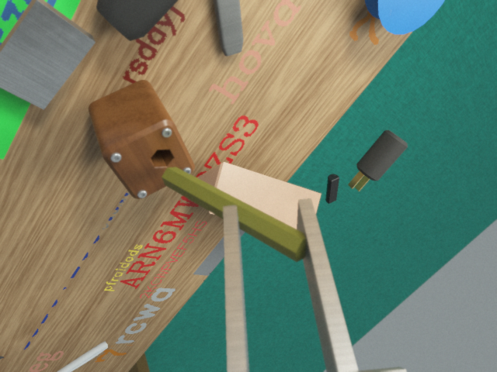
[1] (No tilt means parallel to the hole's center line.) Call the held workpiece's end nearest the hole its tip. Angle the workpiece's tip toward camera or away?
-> toward
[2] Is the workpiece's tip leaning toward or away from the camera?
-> It's leaning away from the camera.
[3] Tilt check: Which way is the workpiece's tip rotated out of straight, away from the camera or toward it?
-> The tip is rotated 5° away from the camera.
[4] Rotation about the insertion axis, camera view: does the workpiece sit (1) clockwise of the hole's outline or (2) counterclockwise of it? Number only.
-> 1
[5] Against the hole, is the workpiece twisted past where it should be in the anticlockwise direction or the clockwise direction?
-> clockwise
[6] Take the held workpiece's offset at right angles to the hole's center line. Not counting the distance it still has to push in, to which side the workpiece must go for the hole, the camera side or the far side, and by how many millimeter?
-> To the camera side, 6.0 mm.
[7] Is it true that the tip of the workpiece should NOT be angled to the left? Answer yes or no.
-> yes
